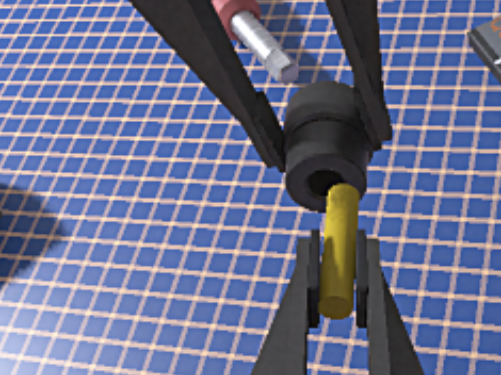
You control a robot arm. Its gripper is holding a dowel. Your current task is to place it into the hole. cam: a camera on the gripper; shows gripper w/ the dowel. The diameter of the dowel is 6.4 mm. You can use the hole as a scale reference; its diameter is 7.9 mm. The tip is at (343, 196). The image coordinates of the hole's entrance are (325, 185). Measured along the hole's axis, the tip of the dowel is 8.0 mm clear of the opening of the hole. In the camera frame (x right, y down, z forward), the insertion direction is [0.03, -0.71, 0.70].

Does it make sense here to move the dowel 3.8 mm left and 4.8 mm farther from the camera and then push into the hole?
Yes. It's already straight, so go ahead.
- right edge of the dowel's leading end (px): (359, 197)
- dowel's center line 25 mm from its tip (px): (336, 289)
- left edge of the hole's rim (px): (307, 184)
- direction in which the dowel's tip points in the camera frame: [0.06, -0.69, 0.72]
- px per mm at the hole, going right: 4.7
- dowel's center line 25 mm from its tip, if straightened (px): (340, 292)
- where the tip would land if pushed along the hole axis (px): (344, 169)
